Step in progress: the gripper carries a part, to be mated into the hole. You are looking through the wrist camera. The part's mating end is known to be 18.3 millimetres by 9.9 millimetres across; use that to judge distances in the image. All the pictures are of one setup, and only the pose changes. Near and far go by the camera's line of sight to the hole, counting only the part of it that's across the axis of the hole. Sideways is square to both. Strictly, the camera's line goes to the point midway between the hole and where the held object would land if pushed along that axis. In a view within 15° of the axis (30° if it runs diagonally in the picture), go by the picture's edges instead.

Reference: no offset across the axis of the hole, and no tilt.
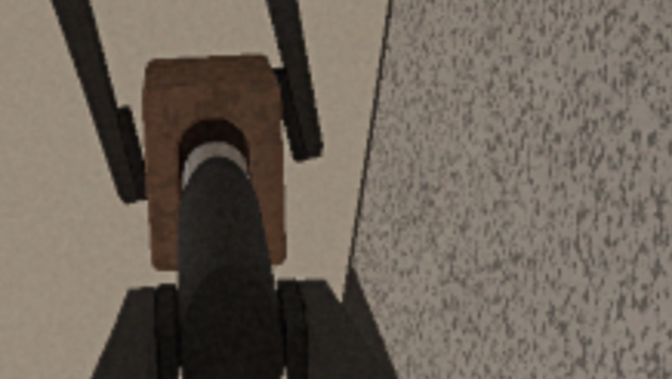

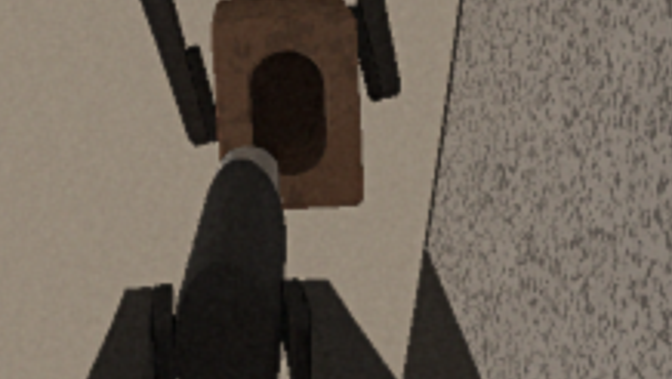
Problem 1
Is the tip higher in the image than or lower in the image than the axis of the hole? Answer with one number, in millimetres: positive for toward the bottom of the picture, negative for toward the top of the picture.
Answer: 13.0
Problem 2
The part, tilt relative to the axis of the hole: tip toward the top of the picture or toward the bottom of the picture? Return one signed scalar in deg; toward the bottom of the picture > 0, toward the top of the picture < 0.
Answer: 0
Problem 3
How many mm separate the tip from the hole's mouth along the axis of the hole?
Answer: Hard to tell when looking along the axis: about 0 to 8 mm. A look from the side would settle it.

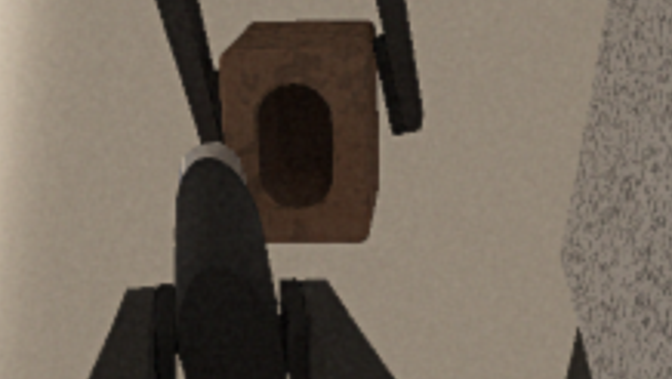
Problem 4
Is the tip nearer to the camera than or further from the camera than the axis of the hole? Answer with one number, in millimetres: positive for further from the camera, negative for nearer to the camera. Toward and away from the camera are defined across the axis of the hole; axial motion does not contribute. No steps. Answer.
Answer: 12.4
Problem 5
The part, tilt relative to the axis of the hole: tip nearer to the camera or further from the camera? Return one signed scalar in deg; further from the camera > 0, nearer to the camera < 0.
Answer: 6
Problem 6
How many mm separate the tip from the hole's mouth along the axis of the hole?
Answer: Hard to tell when looking along the axis: about 0 to 7 mm. A look from the side would settle it.

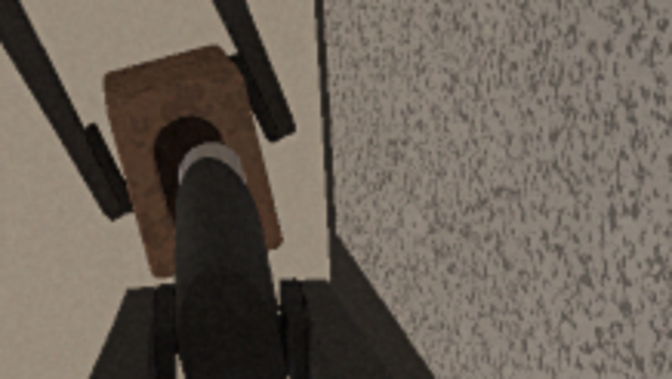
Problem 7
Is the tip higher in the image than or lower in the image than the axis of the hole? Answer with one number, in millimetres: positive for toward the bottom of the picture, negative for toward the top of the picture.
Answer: 0.8
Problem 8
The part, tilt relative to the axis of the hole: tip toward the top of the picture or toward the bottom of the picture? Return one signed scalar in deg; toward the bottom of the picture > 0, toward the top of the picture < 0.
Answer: -1
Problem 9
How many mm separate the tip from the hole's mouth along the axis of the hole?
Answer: Hard to tell when looking along the axis: about 0 to 14 mm. A look from the side would settle it.

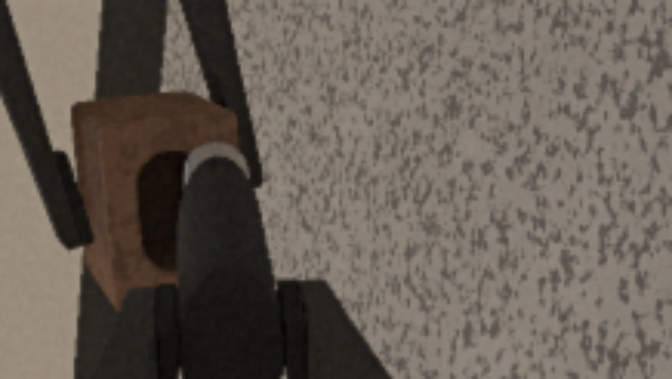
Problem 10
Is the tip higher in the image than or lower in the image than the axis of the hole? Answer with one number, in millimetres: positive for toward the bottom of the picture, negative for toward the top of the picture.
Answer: -3.9
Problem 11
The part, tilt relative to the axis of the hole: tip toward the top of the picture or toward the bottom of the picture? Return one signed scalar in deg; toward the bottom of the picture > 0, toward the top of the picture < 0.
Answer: -4
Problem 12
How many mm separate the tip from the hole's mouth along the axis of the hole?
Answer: 5.2 mm

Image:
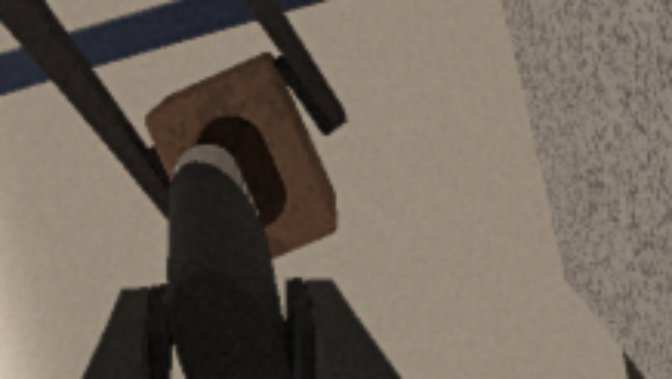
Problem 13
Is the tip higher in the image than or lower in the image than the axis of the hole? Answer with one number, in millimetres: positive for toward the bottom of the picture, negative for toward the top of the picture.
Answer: 1.3
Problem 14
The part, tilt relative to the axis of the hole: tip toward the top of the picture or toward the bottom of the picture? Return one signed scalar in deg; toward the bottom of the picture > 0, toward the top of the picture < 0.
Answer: -5
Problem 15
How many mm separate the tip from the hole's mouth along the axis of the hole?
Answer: Hard to tell when looking along the axis: about 0 to 20 mm. A look from the side would settle it.

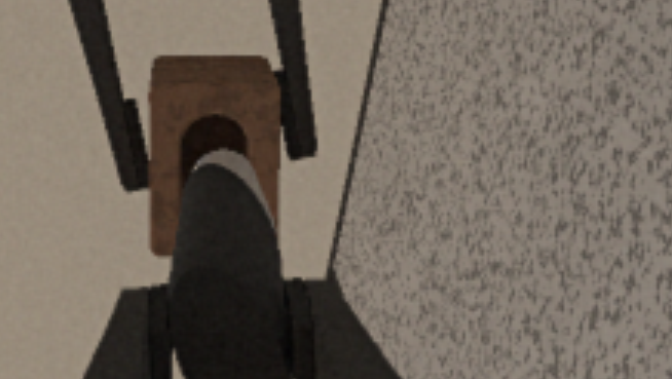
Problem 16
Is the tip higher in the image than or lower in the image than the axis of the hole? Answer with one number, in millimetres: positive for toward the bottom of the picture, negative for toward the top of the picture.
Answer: -1.1
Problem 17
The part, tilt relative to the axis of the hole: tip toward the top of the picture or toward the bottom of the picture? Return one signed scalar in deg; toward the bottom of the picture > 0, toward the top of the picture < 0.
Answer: 1
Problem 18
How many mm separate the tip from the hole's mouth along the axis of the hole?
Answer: Hard to tell when looking along the axis: about 4 to 30 mm. A look from the side would settle it.

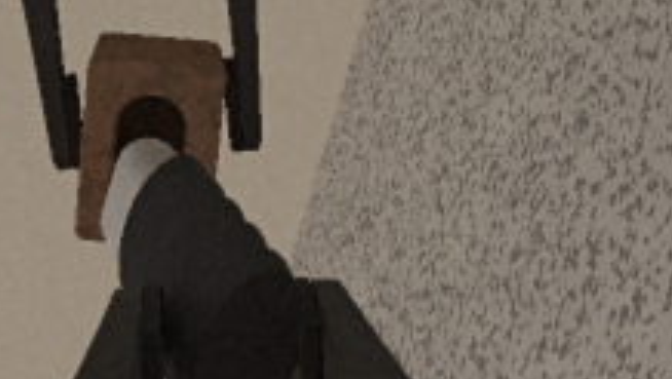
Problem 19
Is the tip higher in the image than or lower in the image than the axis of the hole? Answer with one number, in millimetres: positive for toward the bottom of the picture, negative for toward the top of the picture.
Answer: 2.4
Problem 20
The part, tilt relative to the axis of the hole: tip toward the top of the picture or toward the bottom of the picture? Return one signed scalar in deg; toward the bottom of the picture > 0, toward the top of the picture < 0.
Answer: -1
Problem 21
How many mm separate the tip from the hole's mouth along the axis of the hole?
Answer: Hard to tell when looking along the axis: about 0 to 19 mm. A look from the side would settle it.
